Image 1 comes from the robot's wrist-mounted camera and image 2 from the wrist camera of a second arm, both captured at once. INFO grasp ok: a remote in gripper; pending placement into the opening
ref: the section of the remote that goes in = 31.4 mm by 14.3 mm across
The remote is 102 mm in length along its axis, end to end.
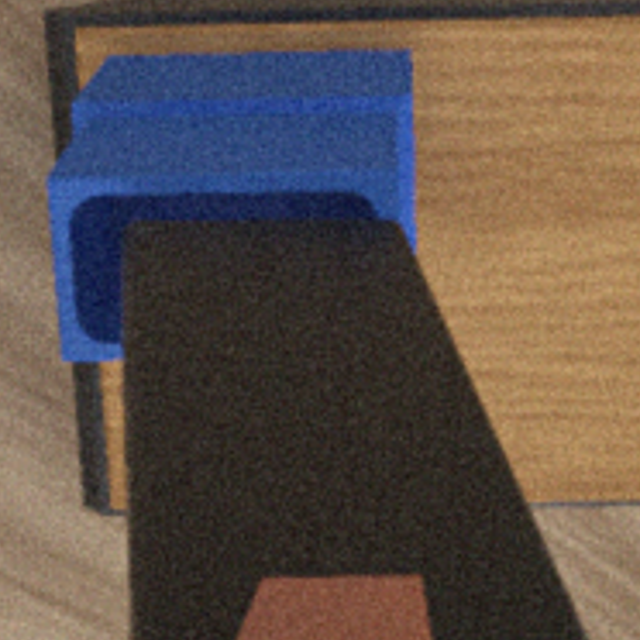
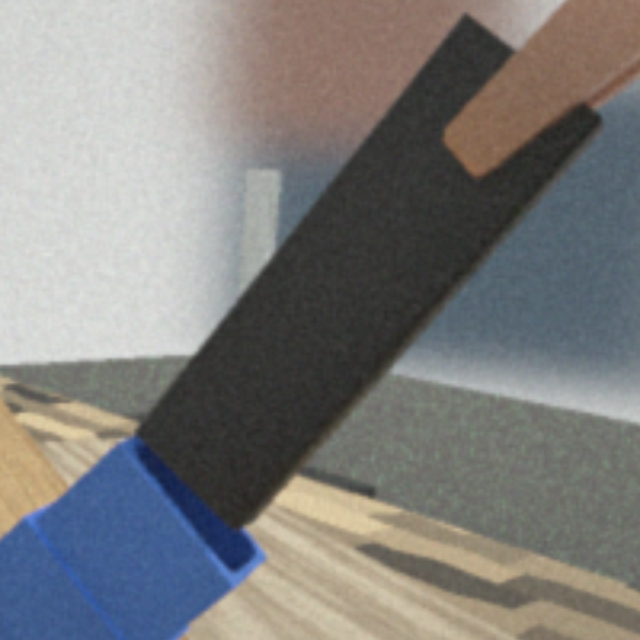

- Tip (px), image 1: (263, 280)
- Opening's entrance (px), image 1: (225, 268)
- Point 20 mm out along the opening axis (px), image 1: (208, 328)
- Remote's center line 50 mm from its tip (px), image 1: (312, 494)
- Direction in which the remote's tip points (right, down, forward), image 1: [-0.14, -0.36, 0.92]
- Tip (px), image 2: (195, 475)
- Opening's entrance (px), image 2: (196, 501)
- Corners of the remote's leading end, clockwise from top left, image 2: (131, 429), (159, 424), (257, 520), (234, 532)
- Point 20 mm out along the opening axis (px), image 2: (261, 446)
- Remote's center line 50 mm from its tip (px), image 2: (345, 296)
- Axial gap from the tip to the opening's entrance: 3.5 mm
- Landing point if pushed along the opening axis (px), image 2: (184, 485)
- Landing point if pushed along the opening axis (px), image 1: (265, 270)
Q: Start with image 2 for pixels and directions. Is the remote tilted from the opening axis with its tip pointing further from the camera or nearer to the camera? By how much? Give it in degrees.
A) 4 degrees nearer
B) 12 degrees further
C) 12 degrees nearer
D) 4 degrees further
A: A
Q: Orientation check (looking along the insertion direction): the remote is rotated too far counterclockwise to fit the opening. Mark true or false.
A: False
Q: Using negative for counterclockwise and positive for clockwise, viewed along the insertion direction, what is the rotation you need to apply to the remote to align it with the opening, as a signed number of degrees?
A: -4°
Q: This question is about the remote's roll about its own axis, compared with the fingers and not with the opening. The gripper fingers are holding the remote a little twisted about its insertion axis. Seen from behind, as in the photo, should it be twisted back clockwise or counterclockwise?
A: Counterclockwise
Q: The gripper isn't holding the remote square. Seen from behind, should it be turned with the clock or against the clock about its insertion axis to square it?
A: It should be turned against the clock.
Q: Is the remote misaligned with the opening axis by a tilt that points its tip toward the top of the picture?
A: No
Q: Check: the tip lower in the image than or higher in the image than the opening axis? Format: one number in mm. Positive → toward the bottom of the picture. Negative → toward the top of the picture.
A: -4.4
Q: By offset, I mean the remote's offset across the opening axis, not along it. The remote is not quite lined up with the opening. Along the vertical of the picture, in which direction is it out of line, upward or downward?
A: Upward
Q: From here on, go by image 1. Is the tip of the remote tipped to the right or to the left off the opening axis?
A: Left
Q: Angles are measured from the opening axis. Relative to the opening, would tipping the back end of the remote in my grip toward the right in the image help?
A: No
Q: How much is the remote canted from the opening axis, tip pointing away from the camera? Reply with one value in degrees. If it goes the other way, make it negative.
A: -1
